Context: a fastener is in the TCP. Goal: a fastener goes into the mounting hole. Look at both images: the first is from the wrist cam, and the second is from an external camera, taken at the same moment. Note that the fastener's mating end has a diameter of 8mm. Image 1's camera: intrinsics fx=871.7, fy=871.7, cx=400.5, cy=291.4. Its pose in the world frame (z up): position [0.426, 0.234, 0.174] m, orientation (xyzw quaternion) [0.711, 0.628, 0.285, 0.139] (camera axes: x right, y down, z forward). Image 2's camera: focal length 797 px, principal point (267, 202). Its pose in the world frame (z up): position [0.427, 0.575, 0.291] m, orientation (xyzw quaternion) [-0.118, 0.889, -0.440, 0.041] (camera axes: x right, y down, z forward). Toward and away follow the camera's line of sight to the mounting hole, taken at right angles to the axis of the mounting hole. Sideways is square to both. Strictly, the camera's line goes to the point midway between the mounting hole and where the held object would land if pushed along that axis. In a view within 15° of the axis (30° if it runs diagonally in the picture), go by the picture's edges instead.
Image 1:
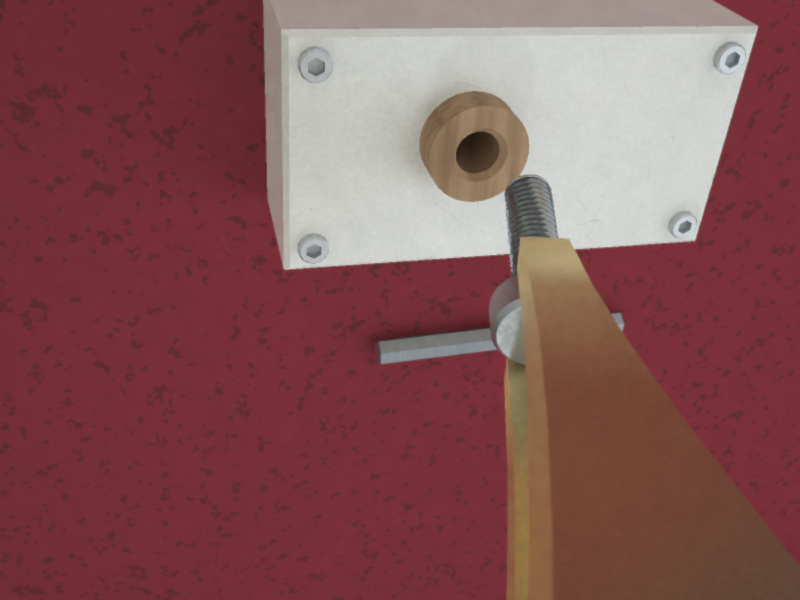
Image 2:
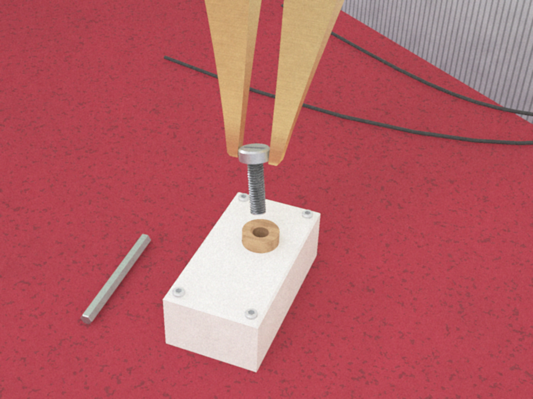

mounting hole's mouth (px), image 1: (479, 155)
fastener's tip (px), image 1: (527, 191)
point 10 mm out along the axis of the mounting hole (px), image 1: (497, 180)
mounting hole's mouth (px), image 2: (260, 230)
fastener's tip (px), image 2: (258, 212)
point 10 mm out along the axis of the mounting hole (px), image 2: (261, 214)
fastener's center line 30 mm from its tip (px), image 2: (254, 153)
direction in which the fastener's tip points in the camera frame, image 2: [0.05, 0.94, 0.35]
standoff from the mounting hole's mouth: 14.3 mm
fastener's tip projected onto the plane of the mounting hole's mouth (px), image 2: (257, 235)
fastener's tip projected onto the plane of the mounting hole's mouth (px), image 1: (500, 155)
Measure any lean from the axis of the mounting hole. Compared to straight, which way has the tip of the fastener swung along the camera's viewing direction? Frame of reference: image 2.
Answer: Toward the camera
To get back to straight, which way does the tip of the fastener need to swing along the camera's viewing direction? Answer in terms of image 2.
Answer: Away from the camera
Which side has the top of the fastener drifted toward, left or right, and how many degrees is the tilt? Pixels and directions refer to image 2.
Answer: Left, 5°
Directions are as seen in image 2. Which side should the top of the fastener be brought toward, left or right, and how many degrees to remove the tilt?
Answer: Right, 5°
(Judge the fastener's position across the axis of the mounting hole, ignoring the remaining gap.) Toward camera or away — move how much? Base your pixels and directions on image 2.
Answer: 3.7 mm away from the camera.
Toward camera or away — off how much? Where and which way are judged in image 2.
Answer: 3.7 mm toward the camera.
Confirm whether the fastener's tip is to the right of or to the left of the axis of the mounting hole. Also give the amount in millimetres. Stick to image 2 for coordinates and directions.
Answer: left, 1.5 mm
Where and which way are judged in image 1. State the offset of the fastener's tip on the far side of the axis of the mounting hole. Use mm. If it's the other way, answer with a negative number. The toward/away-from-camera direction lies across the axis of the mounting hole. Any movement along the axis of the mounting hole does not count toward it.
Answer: 2.6
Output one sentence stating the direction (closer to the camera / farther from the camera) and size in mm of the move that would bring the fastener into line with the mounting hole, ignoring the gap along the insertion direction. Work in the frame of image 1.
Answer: Move it 2.6 mm closer to the camera.
